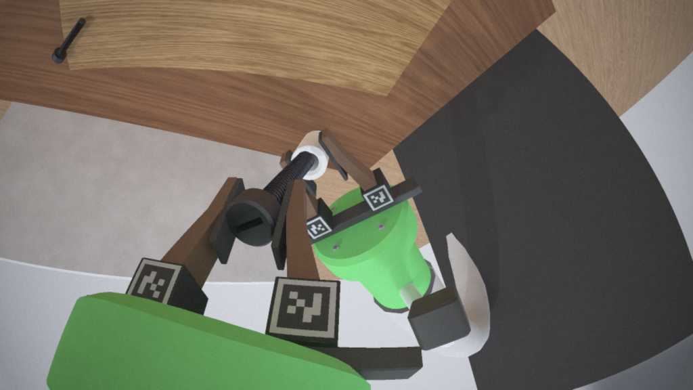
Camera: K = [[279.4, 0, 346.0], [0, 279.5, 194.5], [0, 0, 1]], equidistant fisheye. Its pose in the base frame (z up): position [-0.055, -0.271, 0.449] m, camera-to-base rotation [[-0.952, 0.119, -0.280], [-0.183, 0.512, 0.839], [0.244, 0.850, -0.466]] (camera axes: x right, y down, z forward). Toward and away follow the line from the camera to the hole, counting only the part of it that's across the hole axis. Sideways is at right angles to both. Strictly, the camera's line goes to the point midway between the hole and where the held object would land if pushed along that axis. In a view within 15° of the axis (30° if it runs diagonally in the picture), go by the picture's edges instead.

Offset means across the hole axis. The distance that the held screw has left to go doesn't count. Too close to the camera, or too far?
Too close.
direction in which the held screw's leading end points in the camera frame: [0.18, -0.45, 0.88]
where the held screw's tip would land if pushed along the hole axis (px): [309, 153]
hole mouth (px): [308, 163]
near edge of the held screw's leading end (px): [309, 151]
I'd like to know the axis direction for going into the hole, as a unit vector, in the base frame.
[-0.32, 0.54, -0.78]
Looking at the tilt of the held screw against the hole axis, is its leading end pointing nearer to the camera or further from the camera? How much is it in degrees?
nearer, 6.1 degrees
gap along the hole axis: 12 mm
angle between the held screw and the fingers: 17.4 degrees
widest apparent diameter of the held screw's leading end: 18 px
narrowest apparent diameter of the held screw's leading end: 16 px
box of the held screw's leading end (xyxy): [297, 150, 314, 167]
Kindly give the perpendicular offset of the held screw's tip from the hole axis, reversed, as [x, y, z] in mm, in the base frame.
[0.4, 5.0, 3.4]
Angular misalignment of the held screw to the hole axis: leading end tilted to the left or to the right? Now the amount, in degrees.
right, 7.5 degrees
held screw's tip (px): [306, 159]
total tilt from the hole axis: 9.7 degrees
